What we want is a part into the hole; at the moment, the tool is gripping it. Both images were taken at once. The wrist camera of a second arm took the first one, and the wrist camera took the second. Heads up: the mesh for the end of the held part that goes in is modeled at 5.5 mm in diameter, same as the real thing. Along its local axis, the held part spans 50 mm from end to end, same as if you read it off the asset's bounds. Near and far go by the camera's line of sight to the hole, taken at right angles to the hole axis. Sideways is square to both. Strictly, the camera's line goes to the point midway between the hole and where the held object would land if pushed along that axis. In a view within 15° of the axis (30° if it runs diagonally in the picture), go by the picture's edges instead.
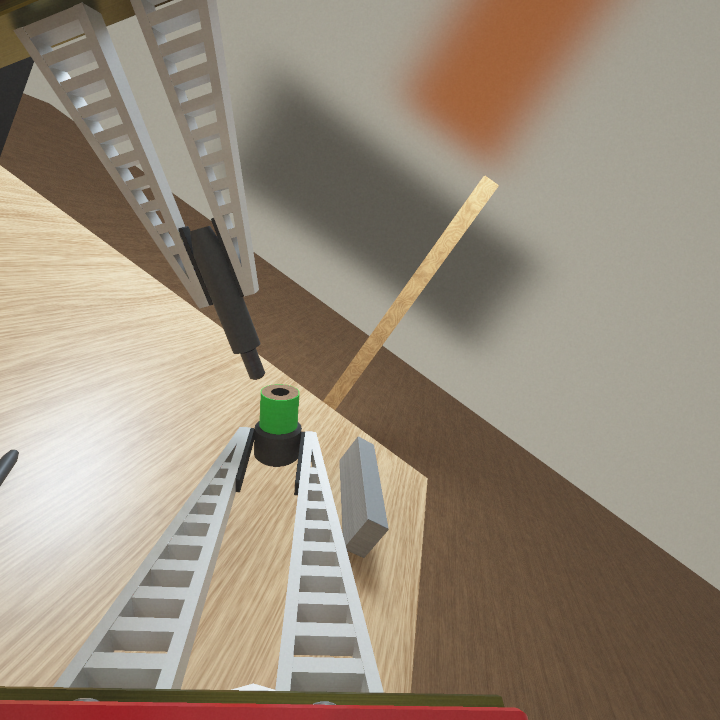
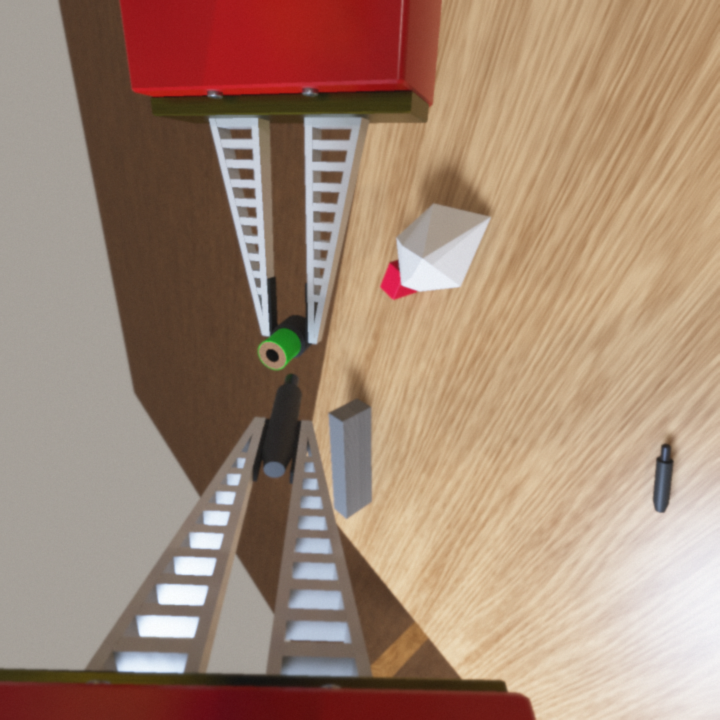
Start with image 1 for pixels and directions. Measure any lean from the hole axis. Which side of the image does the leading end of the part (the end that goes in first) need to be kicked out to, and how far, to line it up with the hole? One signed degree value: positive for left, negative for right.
21.5°
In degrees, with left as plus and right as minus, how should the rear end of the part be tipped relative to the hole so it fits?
-21.5°
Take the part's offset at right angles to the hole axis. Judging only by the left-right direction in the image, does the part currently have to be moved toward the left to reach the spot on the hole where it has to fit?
No
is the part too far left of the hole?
yes
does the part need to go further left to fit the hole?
no
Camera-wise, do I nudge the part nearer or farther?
nearer
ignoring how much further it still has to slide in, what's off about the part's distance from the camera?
it's too far
